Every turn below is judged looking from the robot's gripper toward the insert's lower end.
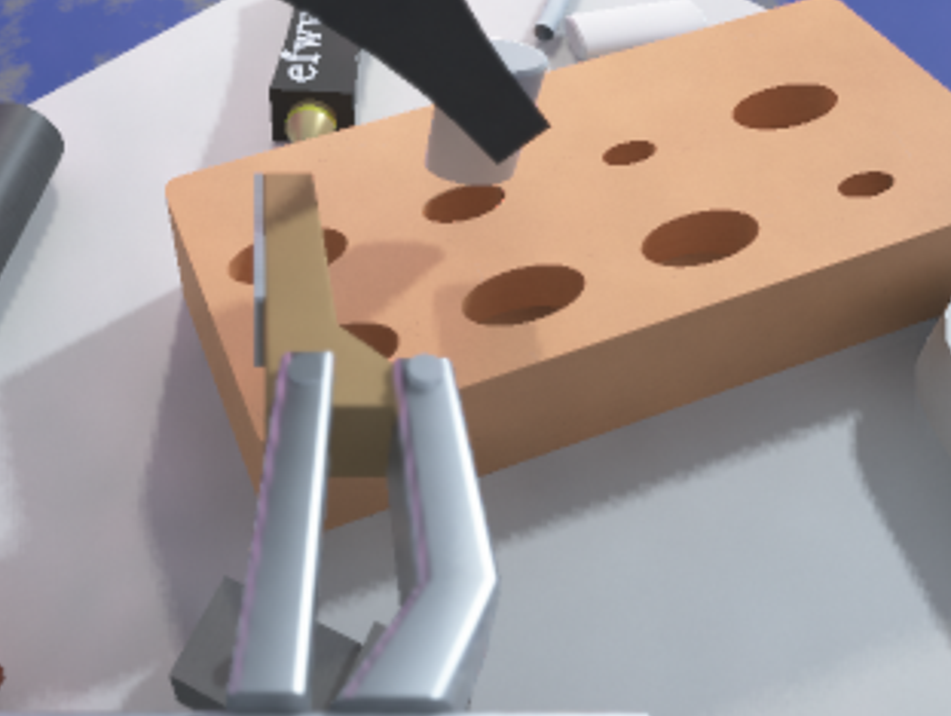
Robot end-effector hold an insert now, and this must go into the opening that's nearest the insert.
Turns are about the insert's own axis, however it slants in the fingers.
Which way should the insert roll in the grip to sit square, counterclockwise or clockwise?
Counterclockwise
